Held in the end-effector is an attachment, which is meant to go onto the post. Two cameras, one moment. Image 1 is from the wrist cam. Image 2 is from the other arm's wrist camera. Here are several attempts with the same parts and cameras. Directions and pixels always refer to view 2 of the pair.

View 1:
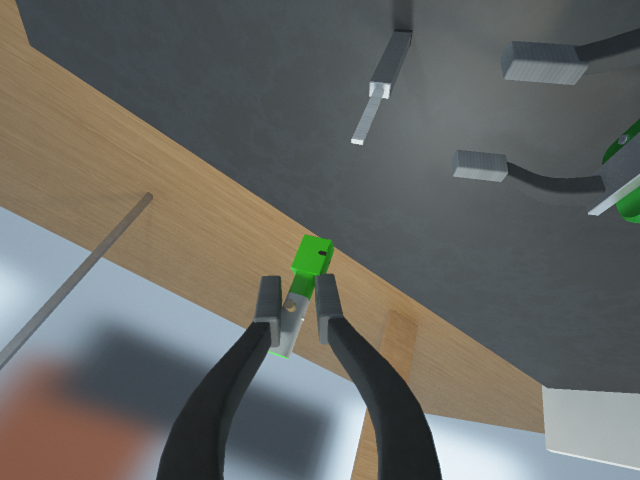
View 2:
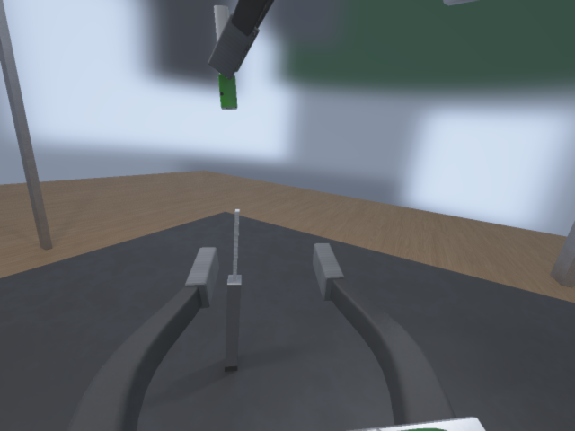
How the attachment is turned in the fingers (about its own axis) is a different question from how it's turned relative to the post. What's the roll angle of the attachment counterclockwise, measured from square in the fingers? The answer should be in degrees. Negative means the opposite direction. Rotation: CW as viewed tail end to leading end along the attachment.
13.2
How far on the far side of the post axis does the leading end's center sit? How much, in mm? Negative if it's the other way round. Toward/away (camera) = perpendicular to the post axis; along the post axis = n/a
-0.1
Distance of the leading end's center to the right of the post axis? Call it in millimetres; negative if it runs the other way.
-6.9
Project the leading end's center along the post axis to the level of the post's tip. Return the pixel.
(226, 209)
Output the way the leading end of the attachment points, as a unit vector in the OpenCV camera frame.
[0.01, 0.95, 0.31]

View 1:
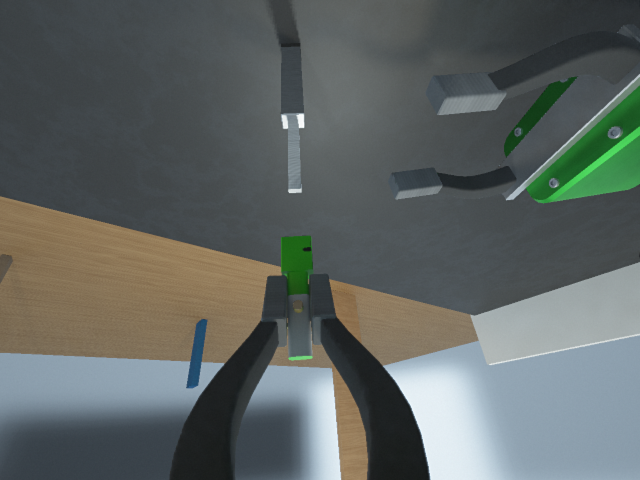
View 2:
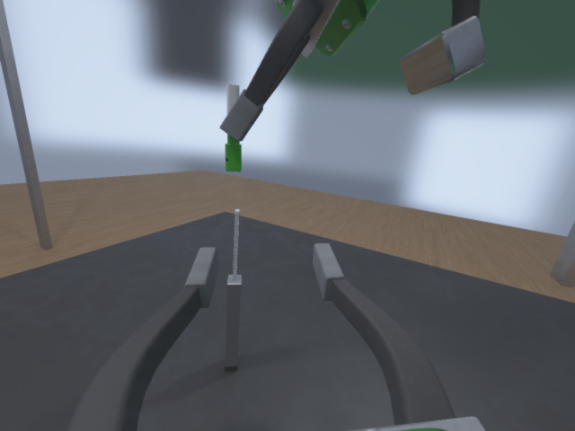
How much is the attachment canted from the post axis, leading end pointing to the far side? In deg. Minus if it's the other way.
0.1
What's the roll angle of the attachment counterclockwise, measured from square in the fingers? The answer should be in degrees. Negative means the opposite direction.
3.0
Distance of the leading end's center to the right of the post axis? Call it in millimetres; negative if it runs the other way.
-3.1
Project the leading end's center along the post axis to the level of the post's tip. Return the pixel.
(232, 210)
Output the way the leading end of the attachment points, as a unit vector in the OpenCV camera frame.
[-0.06, 0.95, 0.30]

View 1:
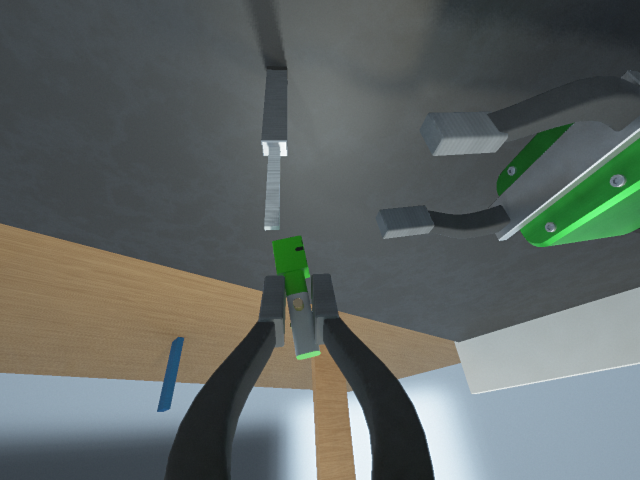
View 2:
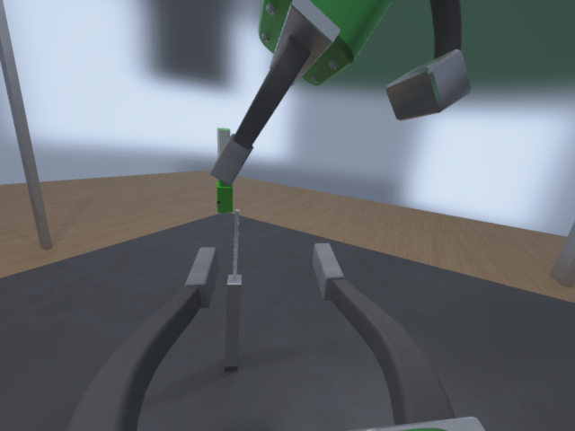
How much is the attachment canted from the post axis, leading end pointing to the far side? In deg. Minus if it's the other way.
8.3
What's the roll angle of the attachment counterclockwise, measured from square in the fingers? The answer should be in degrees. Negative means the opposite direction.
6.4
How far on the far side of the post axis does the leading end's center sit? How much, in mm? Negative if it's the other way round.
-6.2
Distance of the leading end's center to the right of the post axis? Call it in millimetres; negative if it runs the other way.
-8.1
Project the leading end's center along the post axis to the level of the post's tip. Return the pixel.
(224, 212)
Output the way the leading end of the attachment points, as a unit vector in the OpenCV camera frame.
[-0.10, 0.90, 0.43]

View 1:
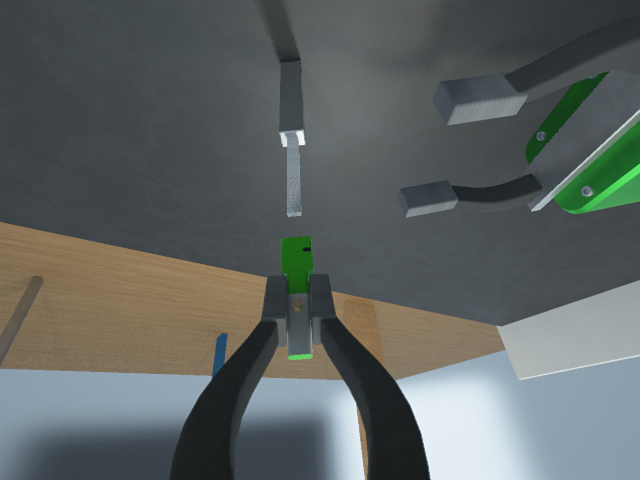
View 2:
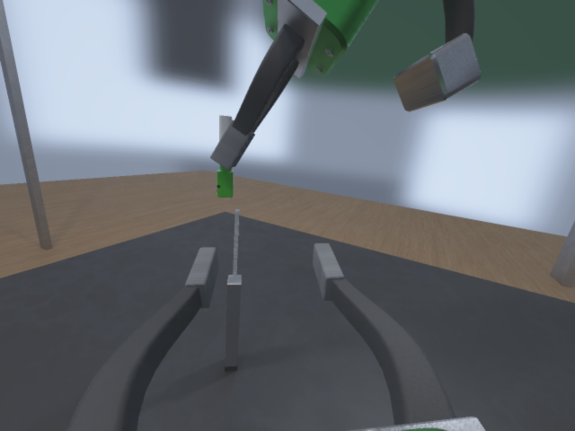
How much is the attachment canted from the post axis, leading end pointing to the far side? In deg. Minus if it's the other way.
0.1
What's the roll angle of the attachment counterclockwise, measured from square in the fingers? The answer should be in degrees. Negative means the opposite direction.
4.6
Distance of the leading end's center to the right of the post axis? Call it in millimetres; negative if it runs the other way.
-7.7
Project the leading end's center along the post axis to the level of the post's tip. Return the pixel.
(225, 209)
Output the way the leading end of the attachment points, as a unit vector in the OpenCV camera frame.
[-0.08, 0.95, 0.30]

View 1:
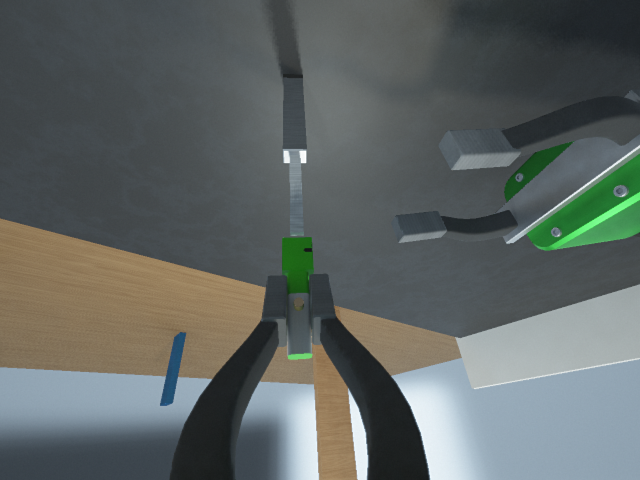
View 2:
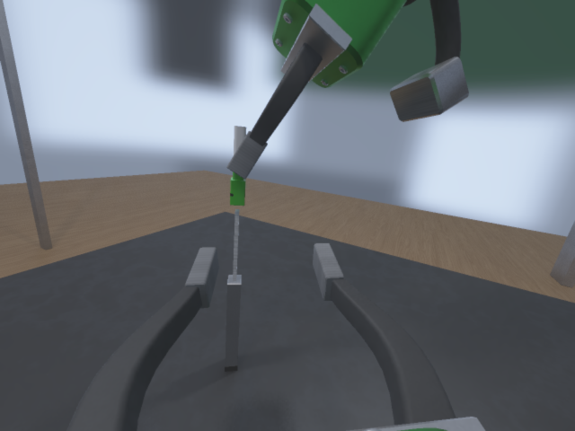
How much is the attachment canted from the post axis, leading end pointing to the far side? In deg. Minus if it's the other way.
0.0
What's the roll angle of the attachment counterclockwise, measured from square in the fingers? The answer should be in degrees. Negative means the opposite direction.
0.0
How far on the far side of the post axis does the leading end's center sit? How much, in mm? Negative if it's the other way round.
0.0
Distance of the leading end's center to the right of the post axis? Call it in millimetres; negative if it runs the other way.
0.0
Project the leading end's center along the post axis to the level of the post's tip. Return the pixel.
(237, 210)
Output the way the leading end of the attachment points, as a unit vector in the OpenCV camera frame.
[-0.10, 0.95, 0.29]
